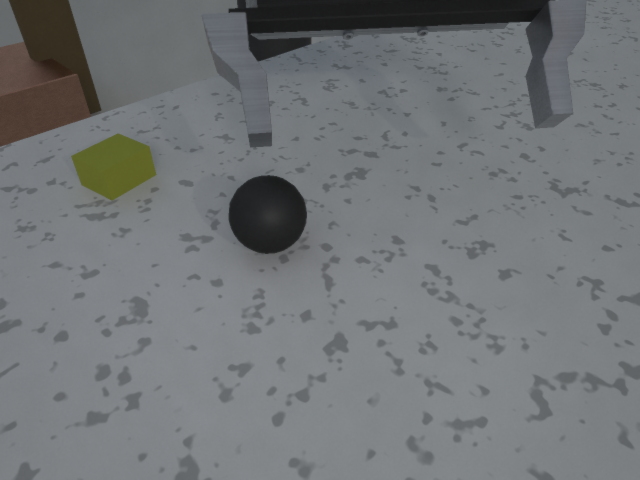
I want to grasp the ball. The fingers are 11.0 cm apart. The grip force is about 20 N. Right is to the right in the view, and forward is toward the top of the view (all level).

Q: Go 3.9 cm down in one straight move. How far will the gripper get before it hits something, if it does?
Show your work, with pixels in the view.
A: Path of the gripper's tip: (411, 130) to (401, 209)
Height above the table: 4.5 cm to 0.6 cm
After 1.5 cm, a finger hits the ball at (260, 178).
Answer: About 1.5 cm
